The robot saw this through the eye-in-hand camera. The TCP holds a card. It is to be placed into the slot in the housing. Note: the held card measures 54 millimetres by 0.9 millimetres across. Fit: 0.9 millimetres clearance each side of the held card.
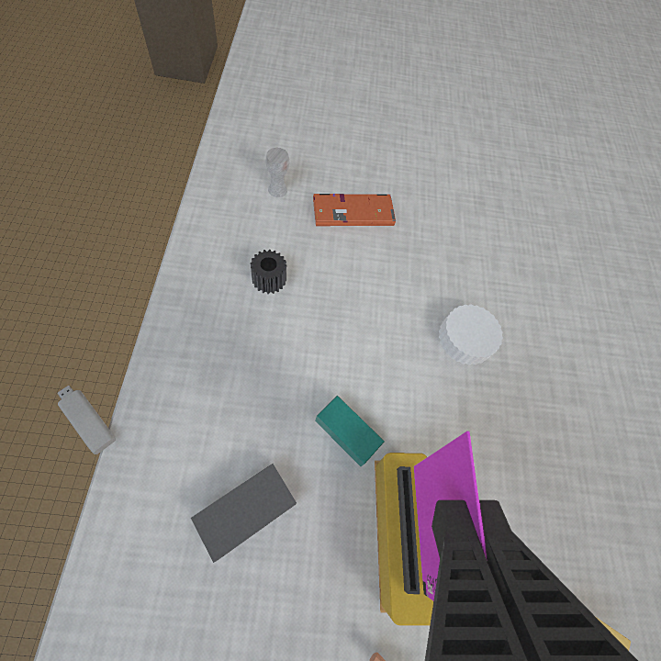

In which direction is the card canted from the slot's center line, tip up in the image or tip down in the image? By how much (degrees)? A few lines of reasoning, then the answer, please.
Tip at x=419, y=526
50 mm back along its center line: x=447, y=526
If it were straight, that would be at x=448, y=526
The difference has a component of 0.0 px up in the image
At about 3.09 px/mm, that's 0.0 / 3.09 = 0.0 mm
Its rear end leans asin(0.0 / 50) = 0° that way
So: 0 deg

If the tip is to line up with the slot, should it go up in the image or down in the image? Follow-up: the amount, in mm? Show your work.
Tip at x=419, y=526, slot at x=409, y=526
Gap along the axis ≈ 21.5 mm
Pushed straight in, it lands at x=410, y=526
Its miss has a component of 0.3 px up in the image
Scale that way ≈ 2.15 px/mm
Offset = 0.3 / 2.15 = 0.1 mm
So: down, 0.1 mm

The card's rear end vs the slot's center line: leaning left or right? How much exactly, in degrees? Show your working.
Tip at x=419, y=526
50 mm back along its center line: x=447, y=526
If it were straight, that would be at x=448, y=526
The difference has a component of 0.8 px left
At about 2.76 px/mm, that's 0.8 / 2.76 = 0.3 mm
Its rear end leans asin(0.3 / 50) = 0° that way
So: 0 deg

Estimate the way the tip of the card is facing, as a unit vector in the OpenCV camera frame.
[-0.01, 0.43, 0.90]

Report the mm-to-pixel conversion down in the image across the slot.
2.1

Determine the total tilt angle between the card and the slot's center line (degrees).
0 deg
